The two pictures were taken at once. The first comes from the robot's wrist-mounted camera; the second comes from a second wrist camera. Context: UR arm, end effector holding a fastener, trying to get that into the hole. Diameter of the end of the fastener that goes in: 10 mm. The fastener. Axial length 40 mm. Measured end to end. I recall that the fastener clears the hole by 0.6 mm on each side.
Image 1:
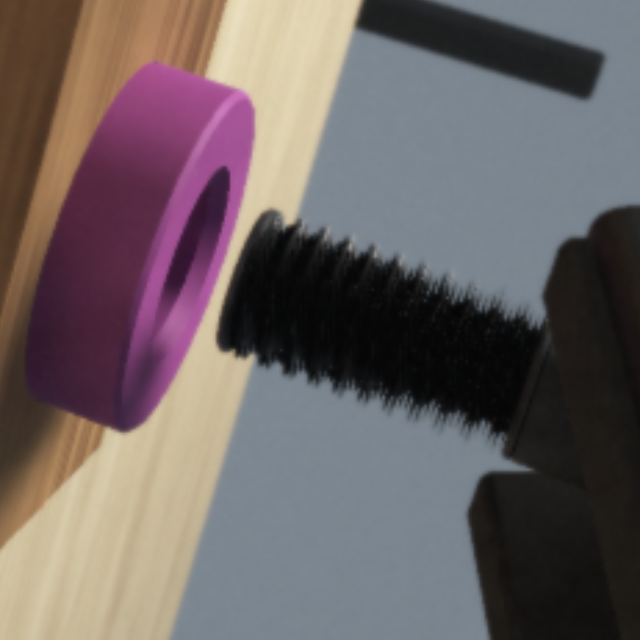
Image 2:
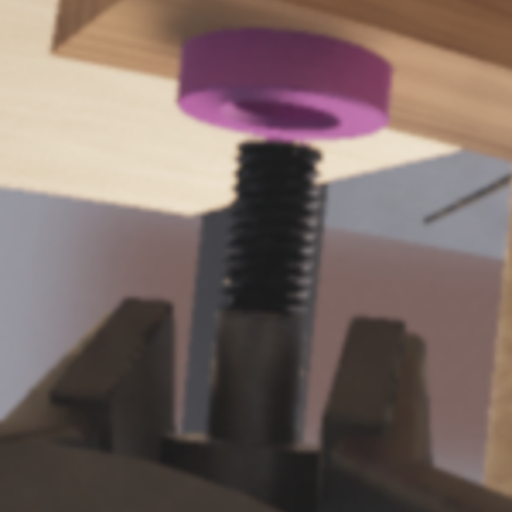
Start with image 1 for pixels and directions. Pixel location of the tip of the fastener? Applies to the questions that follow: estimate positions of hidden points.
[242, 278]

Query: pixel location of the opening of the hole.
[191, 264]

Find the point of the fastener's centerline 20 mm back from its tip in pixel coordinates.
[556, 392]

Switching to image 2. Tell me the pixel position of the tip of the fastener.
[280, 147]

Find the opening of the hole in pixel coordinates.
[280, 116]

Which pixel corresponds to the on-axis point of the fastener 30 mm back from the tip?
[252, 427]

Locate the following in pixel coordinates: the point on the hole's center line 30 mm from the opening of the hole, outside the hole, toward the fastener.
[252, 394]

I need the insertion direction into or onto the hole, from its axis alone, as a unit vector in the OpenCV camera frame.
[0.09, -0.99, -0.04]

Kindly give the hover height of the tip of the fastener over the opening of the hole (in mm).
3.4 mm

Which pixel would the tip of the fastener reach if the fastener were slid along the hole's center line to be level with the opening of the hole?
[283, 117]

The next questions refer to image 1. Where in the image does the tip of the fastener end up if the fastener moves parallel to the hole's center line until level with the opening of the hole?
[192, 260]
